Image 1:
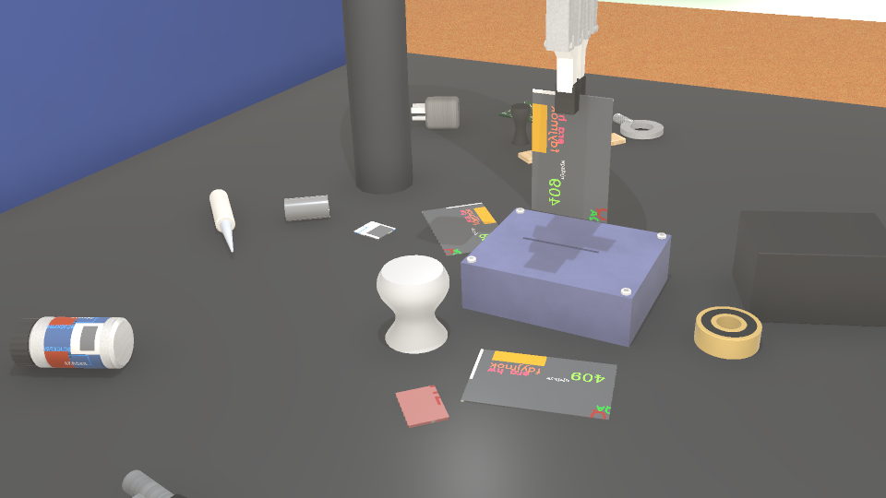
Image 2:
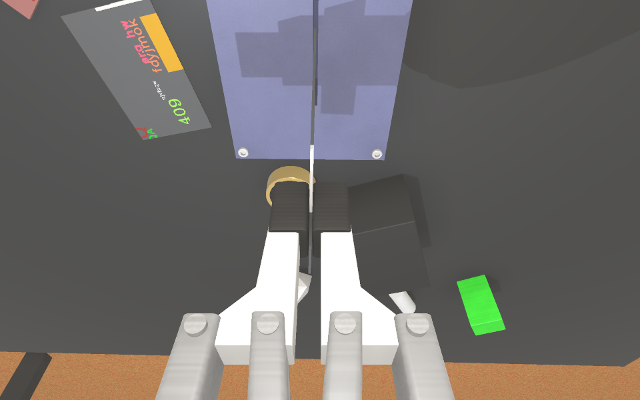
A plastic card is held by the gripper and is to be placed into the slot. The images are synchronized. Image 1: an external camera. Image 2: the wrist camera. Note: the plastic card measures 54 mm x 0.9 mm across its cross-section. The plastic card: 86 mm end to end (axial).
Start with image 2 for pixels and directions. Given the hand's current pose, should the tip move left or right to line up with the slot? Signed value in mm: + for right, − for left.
0.3
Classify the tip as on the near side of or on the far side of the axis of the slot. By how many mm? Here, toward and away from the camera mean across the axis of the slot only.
5.5 mm to the far side
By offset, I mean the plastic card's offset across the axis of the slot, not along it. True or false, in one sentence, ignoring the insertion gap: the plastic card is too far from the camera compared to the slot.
True, it is too far from the camera.
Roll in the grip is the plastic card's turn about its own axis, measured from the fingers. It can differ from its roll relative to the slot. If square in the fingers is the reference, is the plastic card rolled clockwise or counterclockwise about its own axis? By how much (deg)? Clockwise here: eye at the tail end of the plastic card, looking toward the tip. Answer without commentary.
2° clockwise
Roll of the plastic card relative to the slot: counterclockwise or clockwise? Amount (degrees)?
1° clockwise
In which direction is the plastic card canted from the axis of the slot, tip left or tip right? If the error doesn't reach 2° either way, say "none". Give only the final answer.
none
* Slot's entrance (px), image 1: [560, 245]
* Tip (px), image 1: [568, 216]
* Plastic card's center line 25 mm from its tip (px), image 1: [569, 182]
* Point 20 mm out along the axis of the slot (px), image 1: [560, 219]
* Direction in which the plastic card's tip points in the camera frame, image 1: [0.04, 0.89, 0.46]
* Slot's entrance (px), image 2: [315, 56]
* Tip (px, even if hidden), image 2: [314, 88]
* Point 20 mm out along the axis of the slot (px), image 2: [315, 73]
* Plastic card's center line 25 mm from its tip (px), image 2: [313, 115]
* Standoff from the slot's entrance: 23.4 mm
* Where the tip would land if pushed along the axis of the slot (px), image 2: [314, 67]
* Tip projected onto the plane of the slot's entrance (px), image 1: [567, 246]
